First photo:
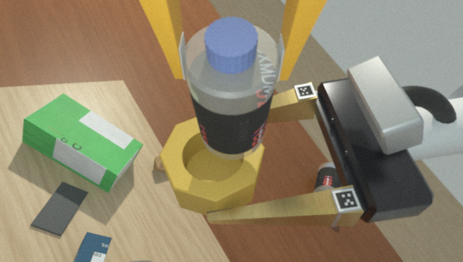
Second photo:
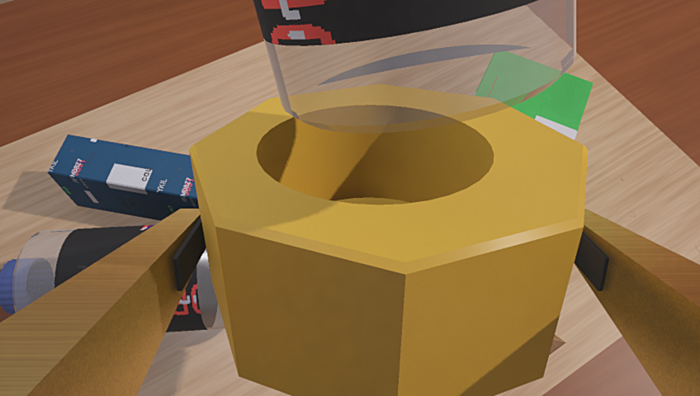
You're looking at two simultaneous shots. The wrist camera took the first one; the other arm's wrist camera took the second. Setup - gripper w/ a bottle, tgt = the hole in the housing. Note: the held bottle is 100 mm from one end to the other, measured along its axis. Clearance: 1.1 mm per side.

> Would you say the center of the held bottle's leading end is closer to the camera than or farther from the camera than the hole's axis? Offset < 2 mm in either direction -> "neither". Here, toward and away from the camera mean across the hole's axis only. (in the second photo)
closer
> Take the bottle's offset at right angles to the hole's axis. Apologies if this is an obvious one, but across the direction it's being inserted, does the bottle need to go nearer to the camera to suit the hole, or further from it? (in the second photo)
further
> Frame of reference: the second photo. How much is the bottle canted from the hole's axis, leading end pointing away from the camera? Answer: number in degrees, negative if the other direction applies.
-1
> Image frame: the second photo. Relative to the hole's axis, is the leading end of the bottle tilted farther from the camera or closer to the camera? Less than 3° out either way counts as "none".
none
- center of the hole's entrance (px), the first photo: [213, 153]
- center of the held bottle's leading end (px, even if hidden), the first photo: [232, 131]
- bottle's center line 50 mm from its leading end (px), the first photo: [231, 96]
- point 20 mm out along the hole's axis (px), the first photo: [212, 139]
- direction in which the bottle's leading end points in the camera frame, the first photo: [0.01, 0.43, 0.90]
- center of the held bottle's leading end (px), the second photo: [422, 81]
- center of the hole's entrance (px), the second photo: [374, 145]
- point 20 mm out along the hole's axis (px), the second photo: [376, 53]
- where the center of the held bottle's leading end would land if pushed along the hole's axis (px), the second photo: [415, 180]
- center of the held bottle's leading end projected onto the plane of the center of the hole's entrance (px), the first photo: [232, 145]
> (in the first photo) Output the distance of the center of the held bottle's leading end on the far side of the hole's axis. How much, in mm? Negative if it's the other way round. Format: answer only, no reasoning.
8
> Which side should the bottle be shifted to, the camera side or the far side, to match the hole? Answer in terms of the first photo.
The camera side, 8 mm.
